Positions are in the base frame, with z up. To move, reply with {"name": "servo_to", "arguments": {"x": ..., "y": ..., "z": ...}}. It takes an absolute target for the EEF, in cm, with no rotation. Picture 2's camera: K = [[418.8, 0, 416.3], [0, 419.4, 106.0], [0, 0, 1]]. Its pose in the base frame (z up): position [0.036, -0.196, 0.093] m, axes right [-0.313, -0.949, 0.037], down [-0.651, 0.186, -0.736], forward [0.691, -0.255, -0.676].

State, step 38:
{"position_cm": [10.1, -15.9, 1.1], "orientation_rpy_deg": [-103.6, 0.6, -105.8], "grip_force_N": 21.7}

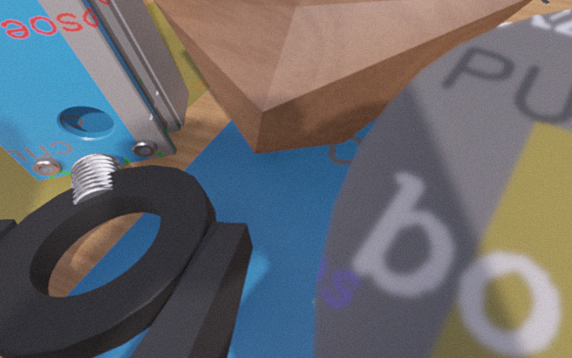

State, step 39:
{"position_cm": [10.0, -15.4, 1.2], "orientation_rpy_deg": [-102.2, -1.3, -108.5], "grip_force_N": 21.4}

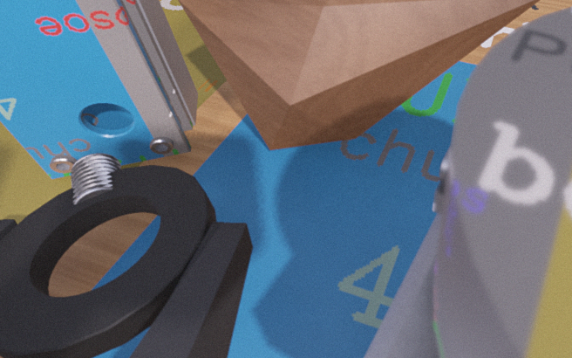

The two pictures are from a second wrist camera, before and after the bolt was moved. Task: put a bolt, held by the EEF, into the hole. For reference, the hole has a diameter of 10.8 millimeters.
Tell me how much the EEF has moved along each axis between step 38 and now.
[-0.1, 0.5, 0.1]

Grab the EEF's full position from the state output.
[10.0, -15.4, 1.2]
